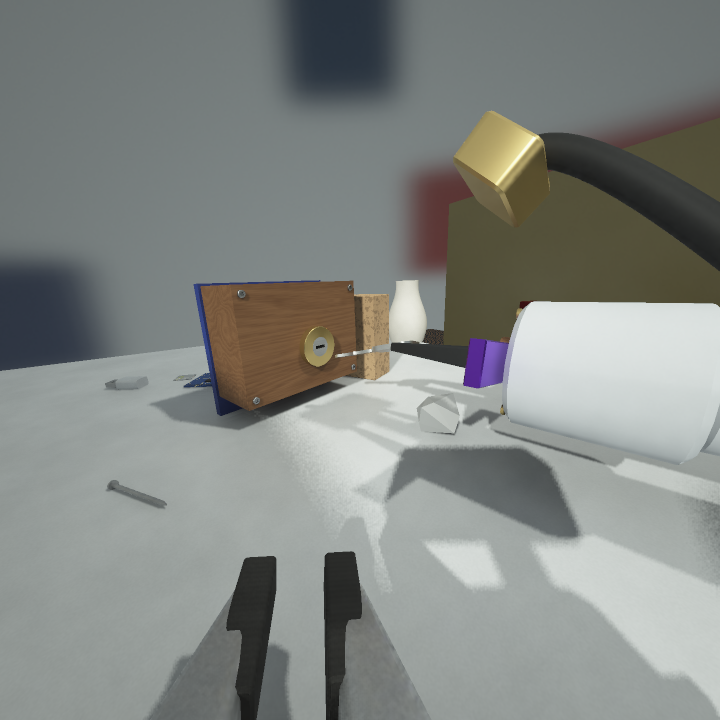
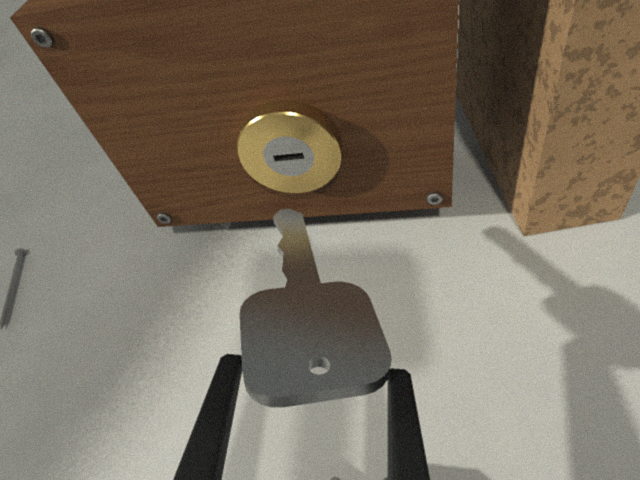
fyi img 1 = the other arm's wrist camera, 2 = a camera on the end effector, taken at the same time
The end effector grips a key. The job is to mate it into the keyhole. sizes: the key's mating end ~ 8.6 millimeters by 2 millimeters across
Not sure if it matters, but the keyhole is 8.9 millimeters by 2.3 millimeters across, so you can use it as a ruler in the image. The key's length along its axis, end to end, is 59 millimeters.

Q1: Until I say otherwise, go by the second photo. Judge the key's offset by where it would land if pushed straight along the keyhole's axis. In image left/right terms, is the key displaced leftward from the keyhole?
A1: No
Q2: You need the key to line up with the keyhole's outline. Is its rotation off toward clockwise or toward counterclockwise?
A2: It's off toward clockwise.
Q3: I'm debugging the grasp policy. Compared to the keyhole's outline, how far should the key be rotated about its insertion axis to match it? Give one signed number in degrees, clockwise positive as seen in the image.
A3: -12°
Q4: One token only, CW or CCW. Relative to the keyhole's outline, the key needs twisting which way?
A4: CCW
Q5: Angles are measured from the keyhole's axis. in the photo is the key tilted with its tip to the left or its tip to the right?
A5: left
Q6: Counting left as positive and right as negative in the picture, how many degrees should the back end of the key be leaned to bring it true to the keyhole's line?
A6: 12°
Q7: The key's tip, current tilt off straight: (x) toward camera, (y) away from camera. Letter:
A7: y
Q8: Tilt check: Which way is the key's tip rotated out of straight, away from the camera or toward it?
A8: The tip is rotated 18° away from the camera.
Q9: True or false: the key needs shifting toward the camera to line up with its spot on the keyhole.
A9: True
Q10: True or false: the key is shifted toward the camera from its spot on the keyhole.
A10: False
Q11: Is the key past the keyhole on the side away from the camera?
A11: Yes
